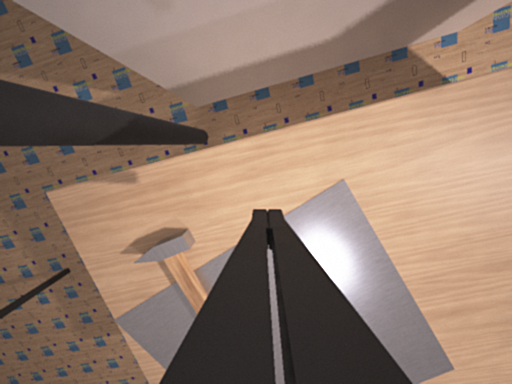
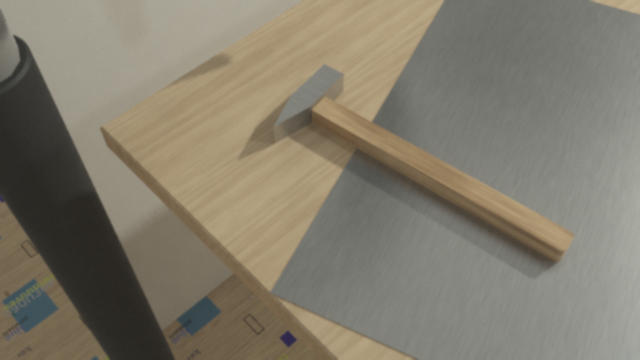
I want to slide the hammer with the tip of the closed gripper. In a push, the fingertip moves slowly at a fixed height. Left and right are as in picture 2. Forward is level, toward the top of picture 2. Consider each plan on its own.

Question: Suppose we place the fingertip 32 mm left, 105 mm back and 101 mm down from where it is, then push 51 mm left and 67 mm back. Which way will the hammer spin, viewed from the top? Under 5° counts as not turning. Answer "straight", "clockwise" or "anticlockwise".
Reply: anticlockwise

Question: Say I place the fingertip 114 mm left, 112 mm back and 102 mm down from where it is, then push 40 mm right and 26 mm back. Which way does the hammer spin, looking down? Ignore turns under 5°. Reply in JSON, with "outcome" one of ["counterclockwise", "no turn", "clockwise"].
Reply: {"outcome": "no turn"}

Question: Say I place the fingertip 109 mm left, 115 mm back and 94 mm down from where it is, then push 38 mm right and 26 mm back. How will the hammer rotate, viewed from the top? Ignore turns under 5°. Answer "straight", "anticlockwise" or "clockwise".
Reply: straight
